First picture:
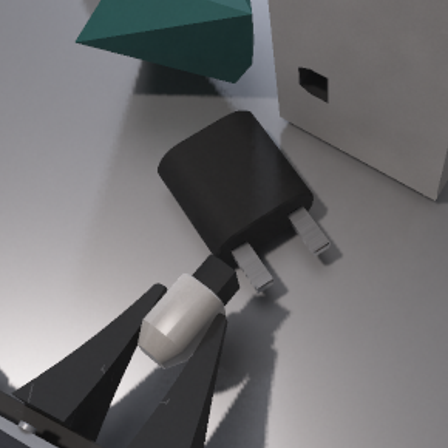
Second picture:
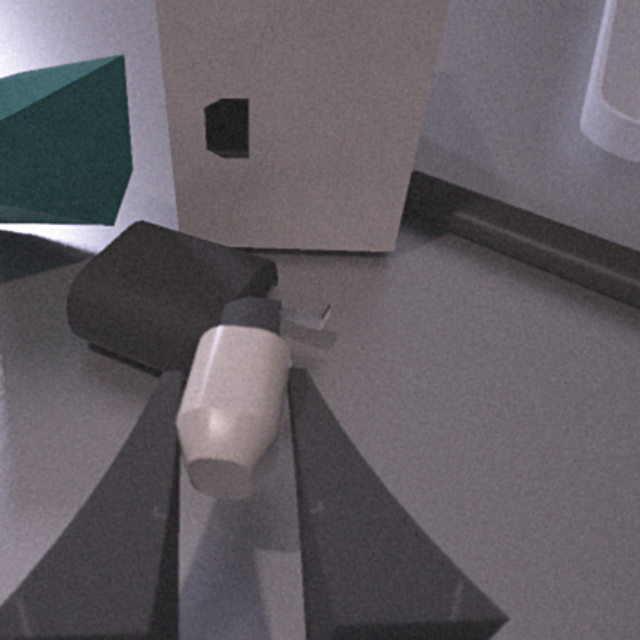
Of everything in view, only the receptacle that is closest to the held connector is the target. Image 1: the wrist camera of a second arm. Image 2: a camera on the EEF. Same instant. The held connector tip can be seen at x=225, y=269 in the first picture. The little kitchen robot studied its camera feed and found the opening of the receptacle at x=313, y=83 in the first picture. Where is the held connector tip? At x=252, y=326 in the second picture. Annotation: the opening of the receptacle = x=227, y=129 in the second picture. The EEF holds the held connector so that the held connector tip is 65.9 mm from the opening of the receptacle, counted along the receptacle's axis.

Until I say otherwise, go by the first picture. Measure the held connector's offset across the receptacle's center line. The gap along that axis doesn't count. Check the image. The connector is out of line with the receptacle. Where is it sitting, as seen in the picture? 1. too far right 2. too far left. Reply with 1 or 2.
1

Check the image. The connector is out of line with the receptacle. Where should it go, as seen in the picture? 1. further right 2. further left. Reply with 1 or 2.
2

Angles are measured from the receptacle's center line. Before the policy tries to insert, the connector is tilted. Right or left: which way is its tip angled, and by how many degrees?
Right, 6 degrees

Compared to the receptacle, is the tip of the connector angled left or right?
Right.

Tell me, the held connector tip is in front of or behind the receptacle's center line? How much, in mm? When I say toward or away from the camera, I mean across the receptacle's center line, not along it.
Behind, 2.5 mm
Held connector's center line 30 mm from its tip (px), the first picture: x=157, y=348
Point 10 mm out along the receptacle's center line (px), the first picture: x=297, y=106
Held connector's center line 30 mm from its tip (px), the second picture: x=223, y=462
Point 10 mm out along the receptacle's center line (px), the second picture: x=223, y=148
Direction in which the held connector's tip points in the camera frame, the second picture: [0.16, -0.72, 0.67]
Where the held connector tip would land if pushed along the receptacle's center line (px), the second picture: x=265, y=150
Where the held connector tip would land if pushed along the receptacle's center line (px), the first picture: x=339, y=105

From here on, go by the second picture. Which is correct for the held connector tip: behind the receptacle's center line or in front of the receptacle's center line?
Behind

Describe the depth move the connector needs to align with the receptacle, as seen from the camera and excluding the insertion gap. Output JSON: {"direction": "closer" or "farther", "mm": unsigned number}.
{"direction": "closer", "mm": 4.5}
